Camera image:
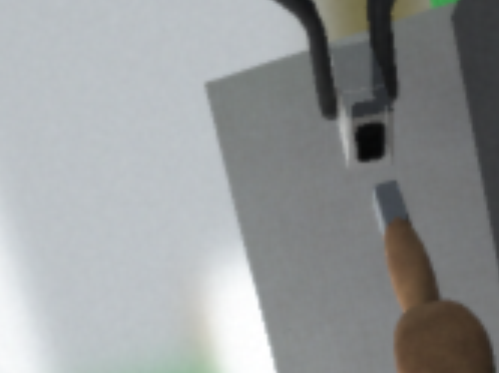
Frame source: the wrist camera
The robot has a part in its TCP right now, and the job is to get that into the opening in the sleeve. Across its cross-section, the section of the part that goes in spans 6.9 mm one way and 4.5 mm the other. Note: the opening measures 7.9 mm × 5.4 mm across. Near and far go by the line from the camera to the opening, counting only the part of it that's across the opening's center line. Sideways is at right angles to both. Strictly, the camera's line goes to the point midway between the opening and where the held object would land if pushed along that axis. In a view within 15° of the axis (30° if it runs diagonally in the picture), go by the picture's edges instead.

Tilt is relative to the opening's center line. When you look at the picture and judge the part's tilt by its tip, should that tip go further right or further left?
The tip should go further right.

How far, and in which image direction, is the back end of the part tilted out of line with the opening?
2° to the right
